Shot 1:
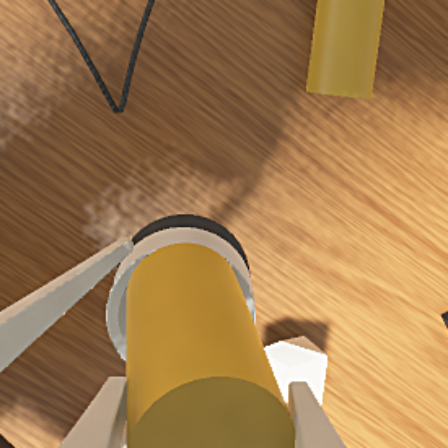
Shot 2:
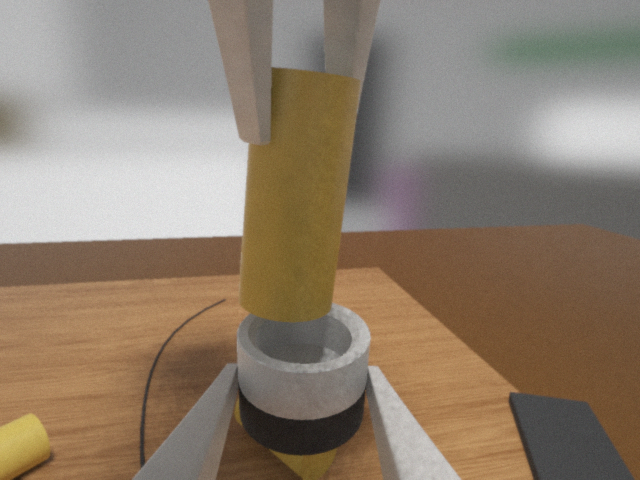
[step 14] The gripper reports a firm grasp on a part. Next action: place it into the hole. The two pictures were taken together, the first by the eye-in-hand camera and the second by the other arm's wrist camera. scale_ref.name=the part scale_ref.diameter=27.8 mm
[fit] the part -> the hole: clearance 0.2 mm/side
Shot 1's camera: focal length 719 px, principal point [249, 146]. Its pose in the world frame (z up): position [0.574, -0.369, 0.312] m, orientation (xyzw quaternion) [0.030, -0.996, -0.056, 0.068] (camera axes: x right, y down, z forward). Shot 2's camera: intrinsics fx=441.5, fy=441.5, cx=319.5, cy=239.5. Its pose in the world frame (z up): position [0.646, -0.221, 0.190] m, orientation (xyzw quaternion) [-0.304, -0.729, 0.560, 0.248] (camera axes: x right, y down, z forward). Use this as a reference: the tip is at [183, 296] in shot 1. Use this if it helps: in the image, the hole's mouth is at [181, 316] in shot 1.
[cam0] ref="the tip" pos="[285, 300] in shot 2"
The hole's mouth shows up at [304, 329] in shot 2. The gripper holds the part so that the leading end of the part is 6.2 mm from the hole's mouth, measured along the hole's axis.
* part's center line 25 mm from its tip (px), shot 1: [192, 343]
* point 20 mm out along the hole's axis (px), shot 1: [178, 354]
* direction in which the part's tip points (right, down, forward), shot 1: [-0.17, -0.20, 0.97]
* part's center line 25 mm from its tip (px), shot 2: [293, 219]
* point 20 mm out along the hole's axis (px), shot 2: [305, 266]
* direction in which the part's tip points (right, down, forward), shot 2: [-0.11, 0.95, 0.28]
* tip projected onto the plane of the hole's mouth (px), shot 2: [285, 318]
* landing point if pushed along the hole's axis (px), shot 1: [183, 286]

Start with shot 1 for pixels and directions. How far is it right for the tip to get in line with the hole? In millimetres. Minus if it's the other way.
0

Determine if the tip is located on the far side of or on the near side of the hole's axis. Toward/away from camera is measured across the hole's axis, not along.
near side

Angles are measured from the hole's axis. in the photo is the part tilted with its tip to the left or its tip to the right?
left

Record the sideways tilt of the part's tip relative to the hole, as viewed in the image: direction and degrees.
Left, 6°

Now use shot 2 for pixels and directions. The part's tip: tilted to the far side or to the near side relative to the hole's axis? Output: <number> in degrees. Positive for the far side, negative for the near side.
-4

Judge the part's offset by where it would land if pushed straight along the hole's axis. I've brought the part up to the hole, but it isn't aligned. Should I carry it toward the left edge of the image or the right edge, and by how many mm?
The right edge, 6 mm

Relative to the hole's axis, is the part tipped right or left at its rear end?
right

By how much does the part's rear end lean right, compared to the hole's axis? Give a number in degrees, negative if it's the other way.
+4
